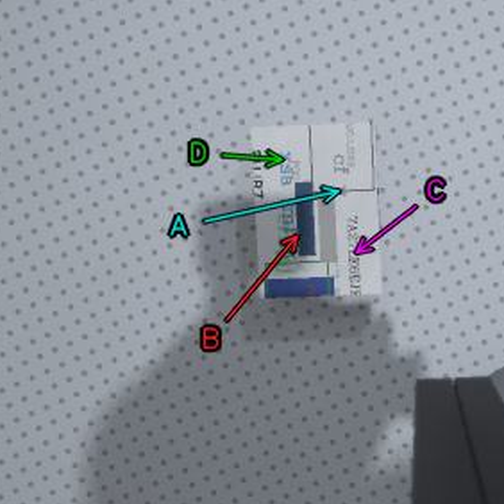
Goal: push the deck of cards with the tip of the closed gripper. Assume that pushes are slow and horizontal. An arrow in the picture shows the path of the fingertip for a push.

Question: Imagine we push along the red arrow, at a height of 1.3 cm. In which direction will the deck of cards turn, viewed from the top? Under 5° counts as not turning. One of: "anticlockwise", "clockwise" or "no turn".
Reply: anticlockwise
